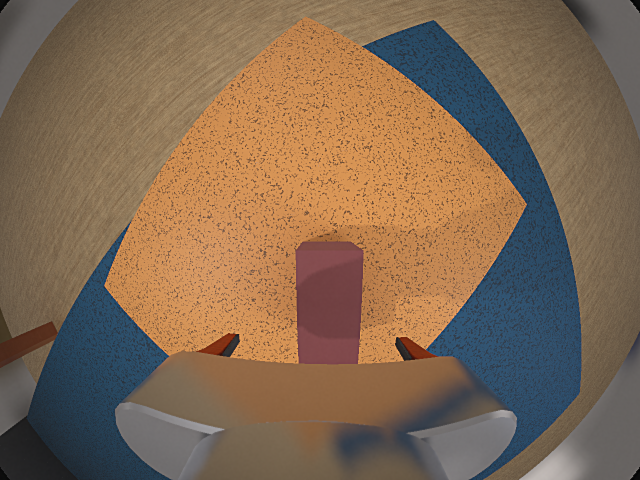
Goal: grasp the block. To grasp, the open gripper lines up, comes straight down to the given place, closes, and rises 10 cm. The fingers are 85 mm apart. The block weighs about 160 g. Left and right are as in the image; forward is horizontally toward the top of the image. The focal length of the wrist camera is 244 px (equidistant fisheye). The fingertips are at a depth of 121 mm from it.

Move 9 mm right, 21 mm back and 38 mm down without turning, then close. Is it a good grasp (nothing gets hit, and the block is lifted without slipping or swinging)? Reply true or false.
true

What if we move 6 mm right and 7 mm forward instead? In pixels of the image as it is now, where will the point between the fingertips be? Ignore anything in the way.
(328, 330)

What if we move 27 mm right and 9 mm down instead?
(365, 334)

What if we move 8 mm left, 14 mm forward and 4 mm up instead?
(300, 322)

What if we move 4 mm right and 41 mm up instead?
(327, 391)

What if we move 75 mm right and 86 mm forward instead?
(457, 180)

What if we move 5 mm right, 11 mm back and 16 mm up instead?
(326, 376)

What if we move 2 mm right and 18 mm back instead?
(321, 369)

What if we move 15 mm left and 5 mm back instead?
(290, 350)
